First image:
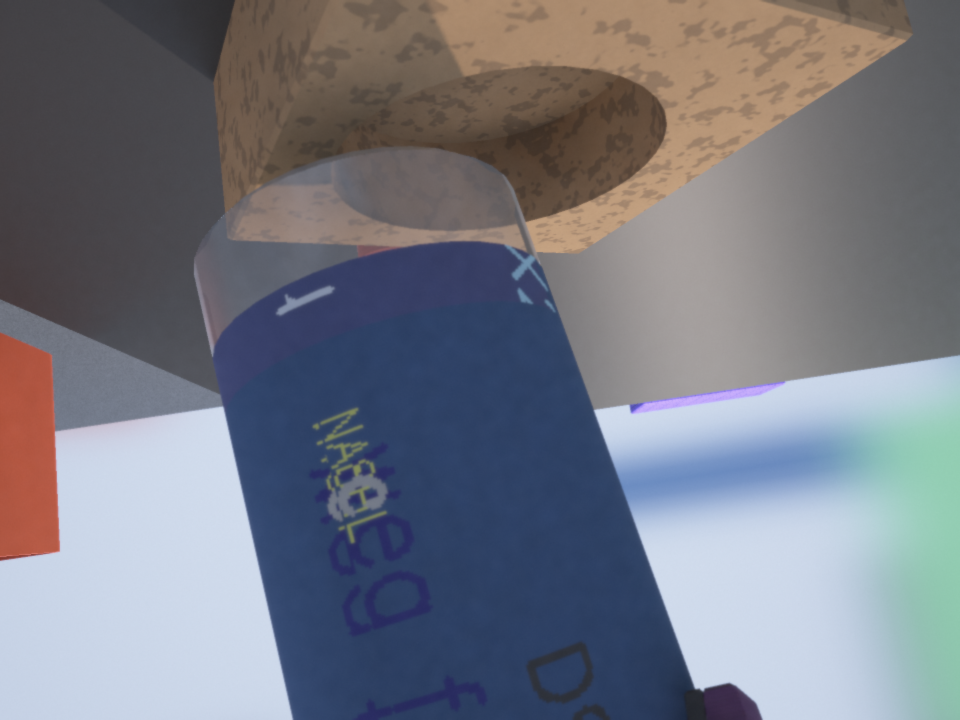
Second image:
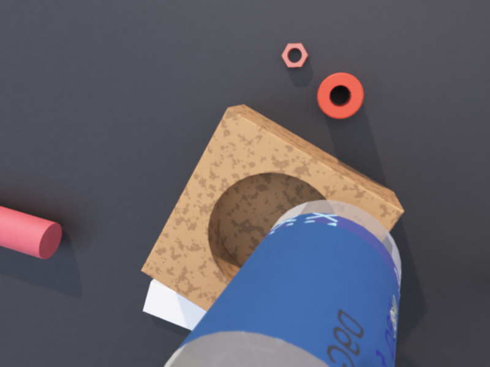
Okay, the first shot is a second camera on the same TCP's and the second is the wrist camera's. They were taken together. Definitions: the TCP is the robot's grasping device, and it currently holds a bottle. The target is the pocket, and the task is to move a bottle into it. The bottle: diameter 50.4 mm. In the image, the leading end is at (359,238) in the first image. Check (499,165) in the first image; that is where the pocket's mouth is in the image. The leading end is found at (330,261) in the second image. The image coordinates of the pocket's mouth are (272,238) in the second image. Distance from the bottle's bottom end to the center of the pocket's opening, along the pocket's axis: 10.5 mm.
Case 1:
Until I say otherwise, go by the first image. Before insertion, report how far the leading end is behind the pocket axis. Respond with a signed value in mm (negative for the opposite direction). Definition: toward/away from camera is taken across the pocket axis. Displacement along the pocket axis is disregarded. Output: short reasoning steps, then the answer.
The first image: leading end at (359,238), pocket at (499,165)
The second image: leading end at (330,261), pocket at (272,238)
Let g be the gap along the axis, d the offset away from the first image's camera, and s the offset to the right in the first image
s ≈ -23.9 mm
In the first image it looks 7.1 mm out along the axis: 0.9 g + 0.43 d + 0.04 s = 7.1
In the second image it looks -0.5 mm out along the axis: 0.35 g - 0.89 d + 0.29 s = -0.5
Solving: g = 10.4 mm, d = -3.1 mm
Answer: -3.1
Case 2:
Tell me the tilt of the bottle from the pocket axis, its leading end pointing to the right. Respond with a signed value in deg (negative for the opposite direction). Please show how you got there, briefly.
Leading end at (359,238)
50 mm back along its center line: (450,549)
If it were straight, that would be at (399,561)
The difference has a component of 54.6 px to the right
At about 7.05 px/mm, that's 54.6 / 7.05 = 7.7 mm
Its tail end leans asin(7.7 / 50) = 9° that way, so its leading end points to the left
Answer: -9
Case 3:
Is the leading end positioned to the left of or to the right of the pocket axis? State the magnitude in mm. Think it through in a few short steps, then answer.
Leading end at (359,238), pocket at (499,165)
Gap along the axis ≈ 10.5 mm
Pushed straight in, it lands at (351,176)
Its miss has a component of 147.2 px to the left
Scale that way ≈ 6.16 px/mm
Offset = 147.2 / 6.16 = 23.9 mm
Answer: left, 23.9 mm
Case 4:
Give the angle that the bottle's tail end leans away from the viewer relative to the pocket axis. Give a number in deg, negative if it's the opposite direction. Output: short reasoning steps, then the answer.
If it were straight, the bottle would be seen about 68° from end-on
It's seen about 62° from end-on
Its tail end leans 68 - 62 = 6° toward the viewer, so its leading end points away from the viewer
Answer: -6
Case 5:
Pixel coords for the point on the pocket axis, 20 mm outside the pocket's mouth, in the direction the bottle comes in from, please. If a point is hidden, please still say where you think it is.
(517,280)
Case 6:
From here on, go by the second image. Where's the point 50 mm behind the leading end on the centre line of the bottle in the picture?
(299,340)
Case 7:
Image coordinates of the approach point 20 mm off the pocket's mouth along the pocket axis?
(265,256)
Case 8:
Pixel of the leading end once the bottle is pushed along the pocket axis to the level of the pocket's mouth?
(331,251)
